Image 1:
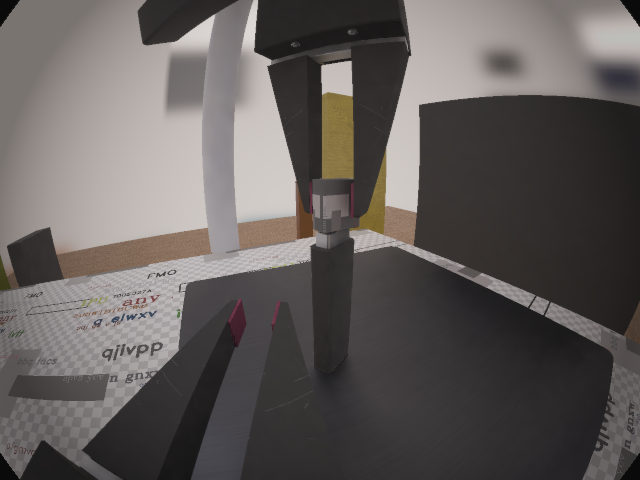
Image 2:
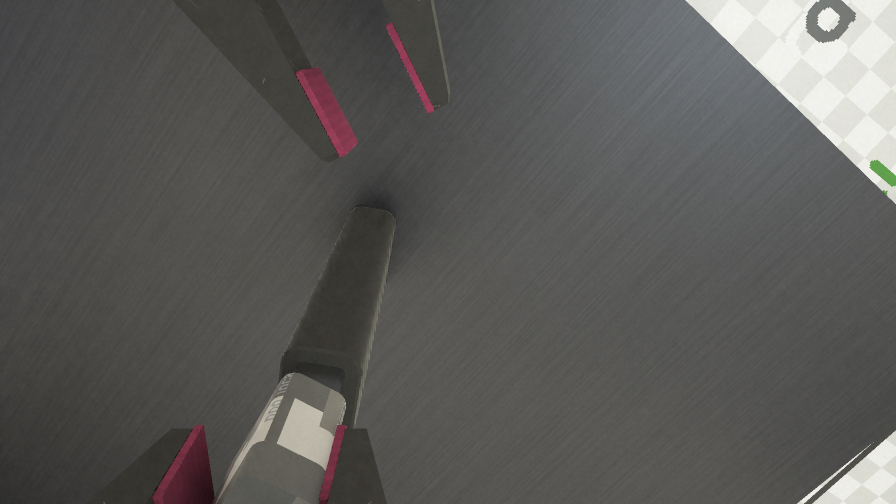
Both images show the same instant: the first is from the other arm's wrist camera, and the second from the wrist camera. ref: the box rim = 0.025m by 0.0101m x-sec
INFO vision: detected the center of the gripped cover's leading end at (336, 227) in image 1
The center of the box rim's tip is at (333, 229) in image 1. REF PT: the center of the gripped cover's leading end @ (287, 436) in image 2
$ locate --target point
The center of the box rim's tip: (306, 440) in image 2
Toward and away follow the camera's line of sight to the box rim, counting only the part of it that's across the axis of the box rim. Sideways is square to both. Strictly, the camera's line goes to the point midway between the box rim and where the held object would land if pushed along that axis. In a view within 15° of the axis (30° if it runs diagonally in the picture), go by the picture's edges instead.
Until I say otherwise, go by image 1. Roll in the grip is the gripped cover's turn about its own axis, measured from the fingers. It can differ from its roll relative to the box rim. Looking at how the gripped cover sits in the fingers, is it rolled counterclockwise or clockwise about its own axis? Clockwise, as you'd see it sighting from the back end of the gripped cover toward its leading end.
Clockwise
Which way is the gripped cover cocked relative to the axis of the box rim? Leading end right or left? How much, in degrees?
0°
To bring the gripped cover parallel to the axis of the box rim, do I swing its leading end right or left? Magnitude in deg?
0°
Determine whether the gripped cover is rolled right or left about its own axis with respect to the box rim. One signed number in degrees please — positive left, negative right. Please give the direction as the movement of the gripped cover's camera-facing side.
21
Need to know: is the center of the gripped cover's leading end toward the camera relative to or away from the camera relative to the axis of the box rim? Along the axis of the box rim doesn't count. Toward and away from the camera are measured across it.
Toward
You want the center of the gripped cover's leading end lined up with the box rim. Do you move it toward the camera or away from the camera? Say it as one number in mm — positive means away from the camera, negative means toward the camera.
3
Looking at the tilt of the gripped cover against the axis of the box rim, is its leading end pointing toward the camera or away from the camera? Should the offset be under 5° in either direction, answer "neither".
neither
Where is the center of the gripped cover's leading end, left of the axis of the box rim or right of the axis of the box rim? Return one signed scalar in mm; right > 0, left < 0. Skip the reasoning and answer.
2
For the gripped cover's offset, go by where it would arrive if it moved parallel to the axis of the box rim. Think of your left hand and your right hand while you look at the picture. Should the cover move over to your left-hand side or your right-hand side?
It should move over to the left-hand side.
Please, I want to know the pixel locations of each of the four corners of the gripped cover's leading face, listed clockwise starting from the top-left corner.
(311, 228), (348, 222), (361, 226), (323, 233)
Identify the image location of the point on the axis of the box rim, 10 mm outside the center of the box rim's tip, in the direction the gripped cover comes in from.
(333, 213)
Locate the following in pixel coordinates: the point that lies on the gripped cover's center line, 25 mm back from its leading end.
(337, 186)
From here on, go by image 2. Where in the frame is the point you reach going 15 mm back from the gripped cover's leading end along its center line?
(266, 489)
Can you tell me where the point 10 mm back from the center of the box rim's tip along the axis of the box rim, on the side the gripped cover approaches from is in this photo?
(295, 474)
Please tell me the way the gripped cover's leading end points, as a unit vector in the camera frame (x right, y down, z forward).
[0.01, -0.34, 0.94]
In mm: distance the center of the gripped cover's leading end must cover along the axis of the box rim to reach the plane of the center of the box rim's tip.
2 mm
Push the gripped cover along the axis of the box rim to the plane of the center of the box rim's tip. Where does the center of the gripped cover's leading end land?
(289, 430)
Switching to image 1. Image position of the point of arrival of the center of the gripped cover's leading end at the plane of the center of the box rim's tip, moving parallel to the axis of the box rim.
(336, 230)
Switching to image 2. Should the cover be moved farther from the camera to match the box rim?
Yes
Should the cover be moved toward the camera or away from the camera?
away from the camera
